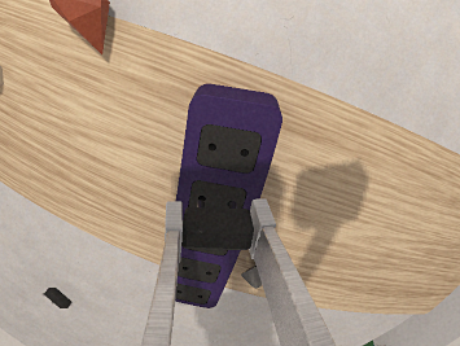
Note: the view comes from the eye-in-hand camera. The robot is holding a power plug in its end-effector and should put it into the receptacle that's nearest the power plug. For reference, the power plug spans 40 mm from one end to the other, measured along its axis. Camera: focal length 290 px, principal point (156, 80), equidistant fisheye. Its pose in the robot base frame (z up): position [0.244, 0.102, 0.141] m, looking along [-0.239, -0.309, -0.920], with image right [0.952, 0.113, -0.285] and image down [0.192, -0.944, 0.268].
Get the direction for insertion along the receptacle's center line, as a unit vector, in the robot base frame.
[0.00, 0.00, -1.00]

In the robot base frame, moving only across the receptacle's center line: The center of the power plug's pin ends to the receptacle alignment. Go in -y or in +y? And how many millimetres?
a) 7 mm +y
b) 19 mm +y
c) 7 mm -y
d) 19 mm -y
c

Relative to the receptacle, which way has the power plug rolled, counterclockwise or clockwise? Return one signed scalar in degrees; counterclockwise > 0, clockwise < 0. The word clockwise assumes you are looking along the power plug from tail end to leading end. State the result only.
7

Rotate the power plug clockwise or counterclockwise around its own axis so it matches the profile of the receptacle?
Clockwise

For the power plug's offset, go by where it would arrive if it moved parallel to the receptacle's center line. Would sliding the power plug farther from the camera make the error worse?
No

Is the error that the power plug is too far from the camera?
No

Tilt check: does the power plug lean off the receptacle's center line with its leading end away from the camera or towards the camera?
Away

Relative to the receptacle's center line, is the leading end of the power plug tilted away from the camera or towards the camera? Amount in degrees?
Away, 13°

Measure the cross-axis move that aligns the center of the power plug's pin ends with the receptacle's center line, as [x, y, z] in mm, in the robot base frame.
[0.2, -6.8, 0.0]

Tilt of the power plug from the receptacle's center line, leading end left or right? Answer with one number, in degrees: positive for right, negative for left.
-5

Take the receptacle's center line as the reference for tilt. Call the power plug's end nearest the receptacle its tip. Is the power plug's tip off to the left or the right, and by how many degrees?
The left, 5°
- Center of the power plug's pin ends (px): (216, 203)
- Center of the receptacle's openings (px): (216, 201)
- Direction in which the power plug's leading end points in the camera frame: [0.18, -0.06, 0.98]
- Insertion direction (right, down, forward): [0.29, -0.27, 0.92]
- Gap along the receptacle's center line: 10 mm
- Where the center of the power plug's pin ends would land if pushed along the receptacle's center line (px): (218, 193)
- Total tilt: 14°
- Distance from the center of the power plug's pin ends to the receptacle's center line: 7 mm
